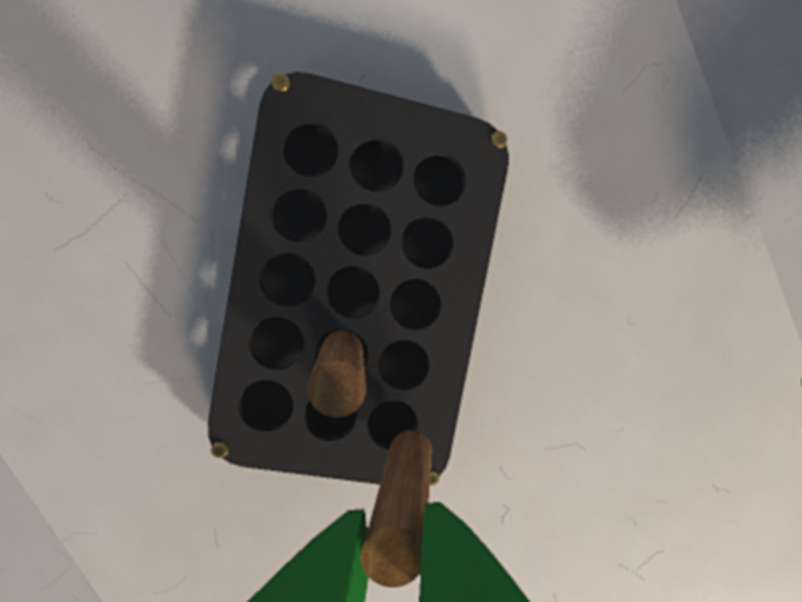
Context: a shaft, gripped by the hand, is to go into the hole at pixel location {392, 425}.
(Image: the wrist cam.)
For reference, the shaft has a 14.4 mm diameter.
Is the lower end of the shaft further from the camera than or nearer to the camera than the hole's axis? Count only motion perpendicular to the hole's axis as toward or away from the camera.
Further
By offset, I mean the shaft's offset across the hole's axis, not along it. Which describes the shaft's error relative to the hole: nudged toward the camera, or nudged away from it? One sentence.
It's nudged away from the camera.
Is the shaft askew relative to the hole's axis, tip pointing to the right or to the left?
Right
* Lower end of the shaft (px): (410, 450)
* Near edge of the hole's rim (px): (386, 401)
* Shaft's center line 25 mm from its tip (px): (406, 475)
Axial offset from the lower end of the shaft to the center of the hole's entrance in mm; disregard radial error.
Can't tell exactly when looking along the axis: about 1 to 25 mm. A side view would help.
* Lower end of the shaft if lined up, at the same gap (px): (394, 434)
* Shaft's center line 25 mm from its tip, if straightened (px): (417, 474)
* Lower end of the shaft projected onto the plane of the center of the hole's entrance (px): (407, 441)
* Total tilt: 8°
